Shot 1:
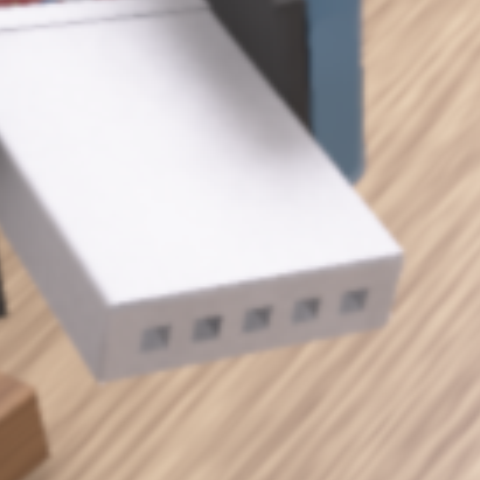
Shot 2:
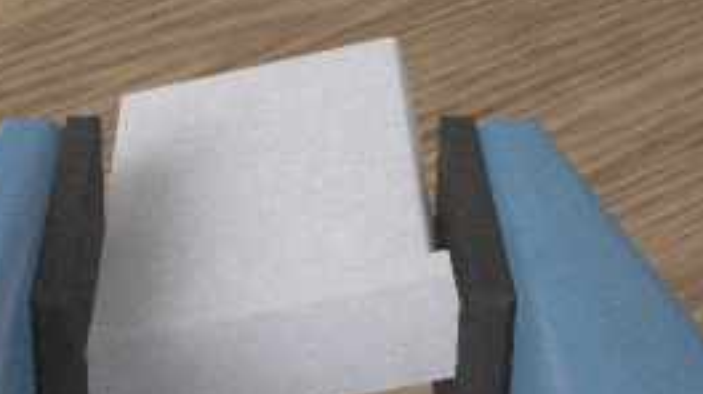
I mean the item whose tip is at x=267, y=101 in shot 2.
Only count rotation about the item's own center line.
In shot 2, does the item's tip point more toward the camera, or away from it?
Away
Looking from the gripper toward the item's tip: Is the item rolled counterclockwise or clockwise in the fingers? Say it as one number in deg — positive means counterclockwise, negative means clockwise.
14
